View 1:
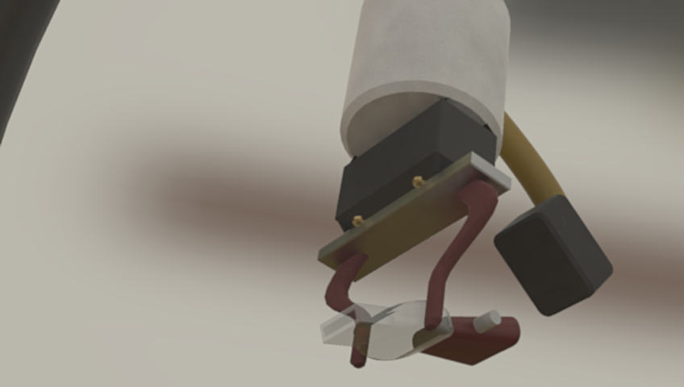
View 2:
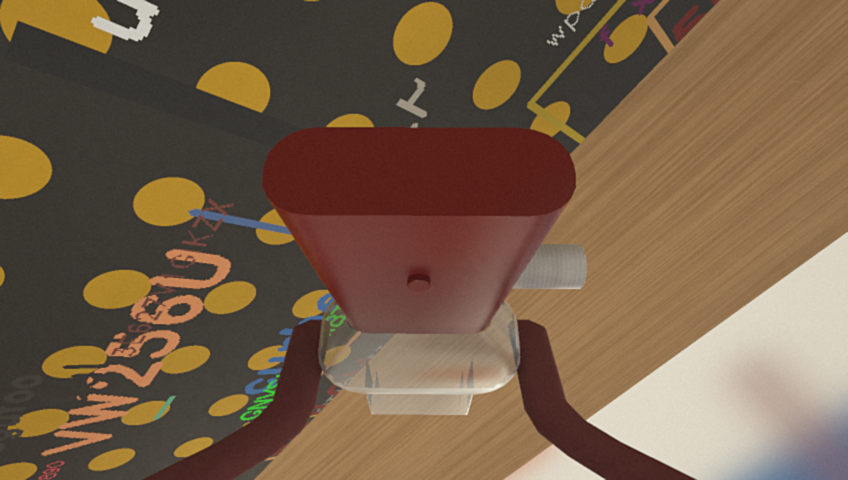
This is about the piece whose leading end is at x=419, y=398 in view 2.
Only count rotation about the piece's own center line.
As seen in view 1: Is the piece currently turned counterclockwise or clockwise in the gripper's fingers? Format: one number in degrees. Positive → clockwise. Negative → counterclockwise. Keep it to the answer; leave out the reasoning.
0

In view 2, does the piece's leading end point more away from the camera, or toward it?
Away
